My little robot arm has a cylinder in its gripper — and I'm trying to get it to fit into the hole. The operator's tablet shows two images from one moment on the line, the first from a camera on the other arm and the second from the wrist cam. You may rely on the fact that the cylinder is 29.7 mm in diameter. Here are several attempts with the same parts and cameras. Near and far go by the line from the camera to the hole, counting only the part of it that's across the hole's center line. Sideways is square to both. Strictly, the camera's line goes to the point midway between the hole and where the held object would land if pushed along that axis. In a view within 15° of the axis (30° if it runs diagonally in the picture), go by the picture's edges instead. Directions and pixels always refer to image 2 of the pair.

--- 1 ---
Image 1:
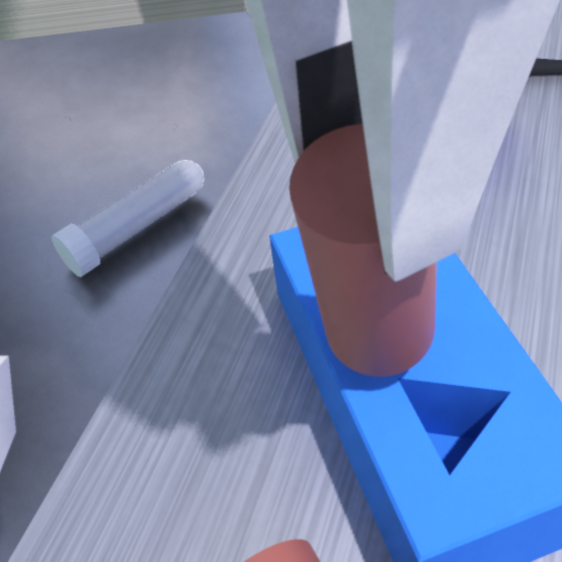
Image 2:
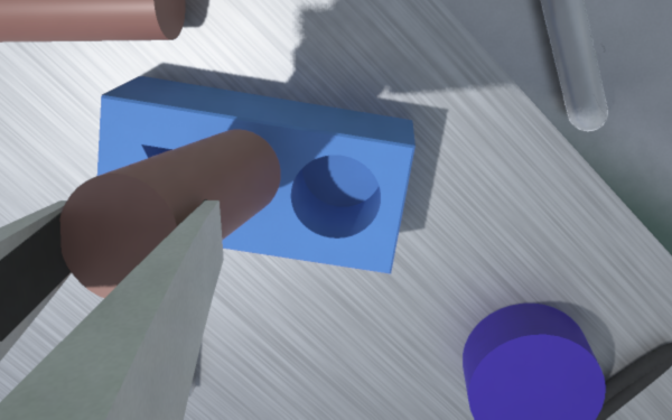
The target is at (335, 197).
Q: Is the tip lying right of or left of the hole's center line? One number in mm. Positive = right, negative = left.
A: -35
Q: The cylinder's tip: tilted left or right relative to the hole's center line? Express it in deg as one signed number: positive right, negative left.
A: 11
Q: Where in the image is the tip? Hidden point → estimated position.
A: (239, 172)

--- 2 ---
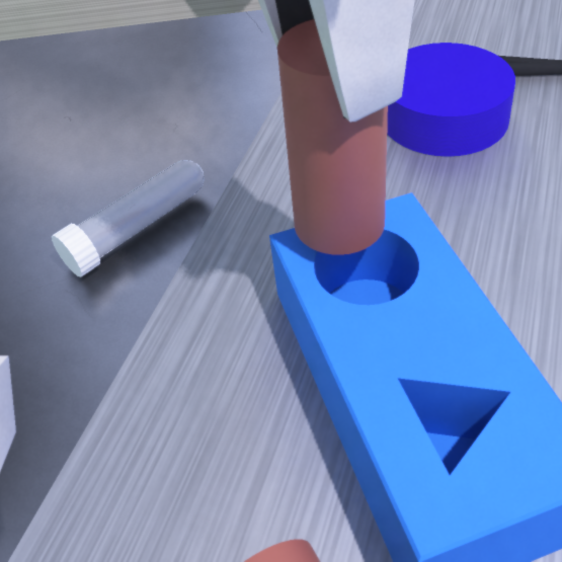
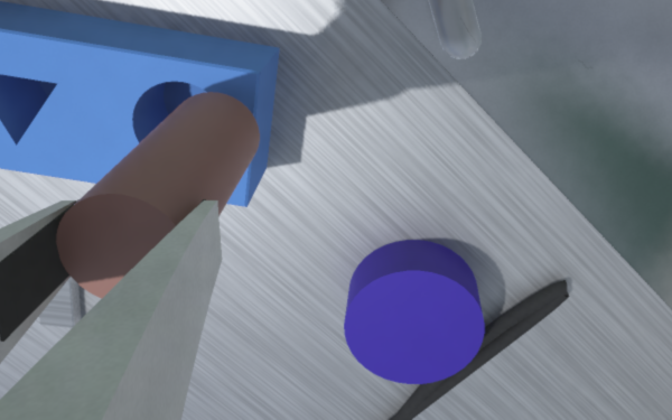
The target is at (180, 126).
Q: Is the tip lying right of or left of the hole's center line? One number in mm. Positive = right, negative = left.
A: 15
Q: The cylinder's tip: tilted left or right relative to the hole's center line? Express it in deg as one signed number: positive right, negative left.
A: 0
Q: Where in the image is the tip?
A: (215, 133)

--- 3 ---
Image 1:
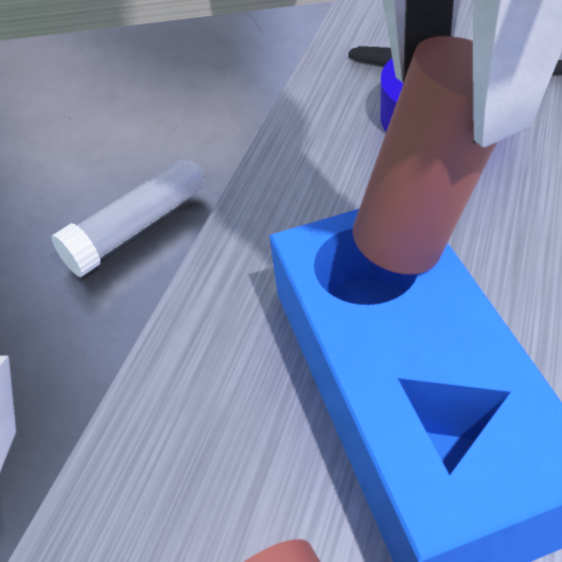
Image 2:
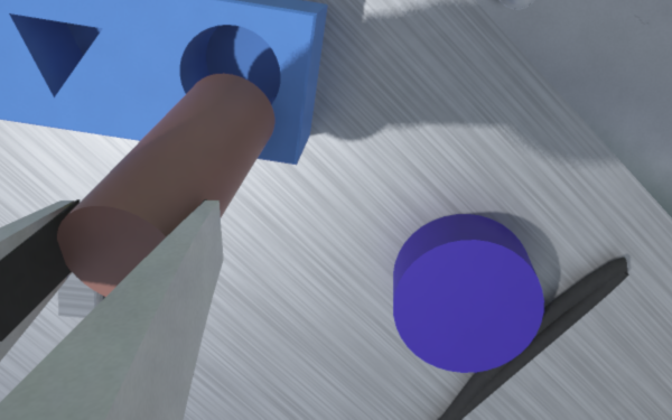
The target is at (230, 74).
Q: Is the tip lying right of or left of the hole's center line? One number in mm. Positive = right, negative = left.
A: 1
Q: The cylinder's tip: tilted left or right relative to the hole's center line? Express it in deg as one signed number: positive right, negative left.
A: 7
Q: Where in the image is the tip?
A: (231, 114)

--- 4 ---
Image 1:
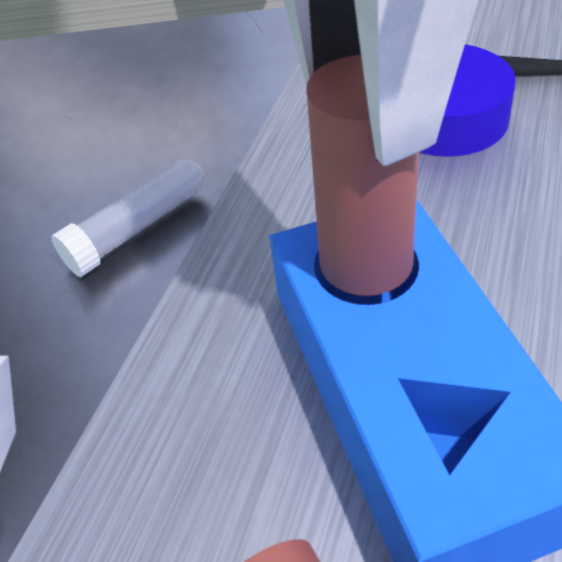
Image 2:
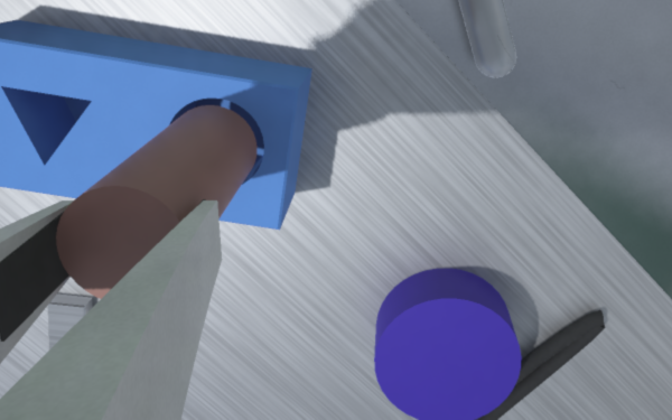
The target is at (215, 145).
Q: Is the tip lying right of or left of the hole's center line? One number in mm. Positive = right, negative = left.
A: 0
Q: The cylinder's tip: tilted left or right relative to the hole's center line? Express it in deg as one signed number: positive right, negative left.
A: 0
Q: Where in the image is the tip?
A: (213, 147)

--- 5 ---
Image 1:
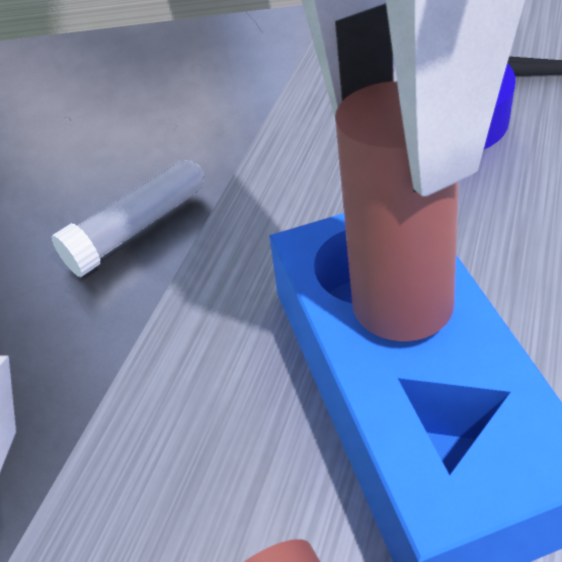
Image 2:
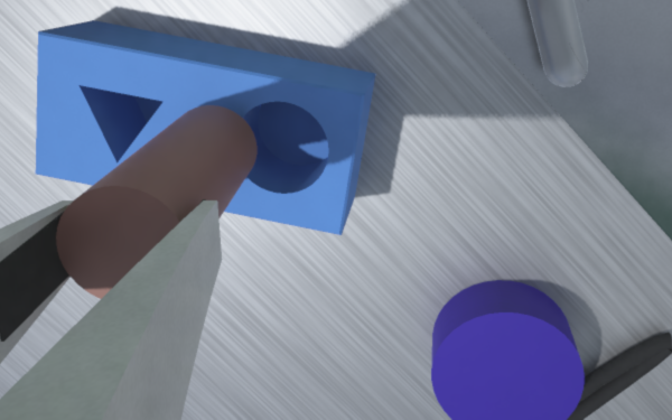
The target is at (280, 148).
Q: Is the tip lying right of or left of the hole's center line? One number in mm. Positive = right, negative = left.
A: -22
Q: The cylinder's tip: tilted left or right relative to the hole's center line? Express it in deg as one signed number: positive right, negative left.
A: -5
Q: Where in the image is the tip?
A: (213, 147)
